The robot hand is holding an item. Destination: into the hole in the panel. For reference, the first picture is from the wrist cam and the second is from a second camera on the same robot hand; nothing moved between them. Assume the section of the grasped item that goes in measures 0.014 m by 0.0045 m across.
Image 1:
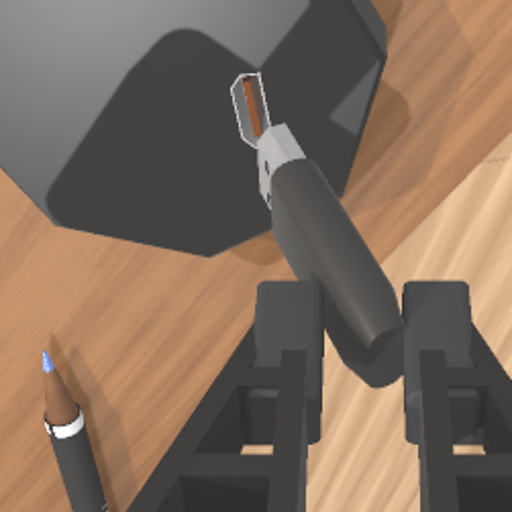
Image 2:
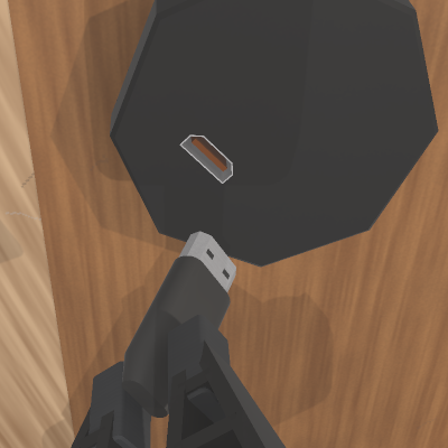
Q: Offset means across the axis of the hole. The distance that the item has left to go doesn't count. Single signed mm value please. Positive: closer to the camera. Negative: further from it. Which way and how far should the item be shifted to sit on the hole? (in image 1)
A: -8.5
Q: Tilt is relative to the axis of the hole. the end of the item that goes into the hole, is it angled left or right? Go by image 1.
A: left
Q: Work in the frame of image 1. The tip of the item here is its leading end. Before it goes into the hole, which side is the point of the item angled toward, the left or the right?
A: It's angled toward the left.
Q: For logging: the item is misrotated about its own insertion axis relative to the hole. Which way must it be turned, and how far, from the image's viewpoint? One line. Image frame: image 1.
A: counterclockwise 7 degrees
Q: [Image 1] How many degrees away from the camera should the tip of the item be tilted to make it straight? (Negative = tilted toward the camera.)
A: 2°
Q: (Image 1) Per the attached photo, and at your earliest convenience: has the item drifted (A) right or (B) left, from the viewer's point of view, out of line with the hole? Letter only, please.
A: A
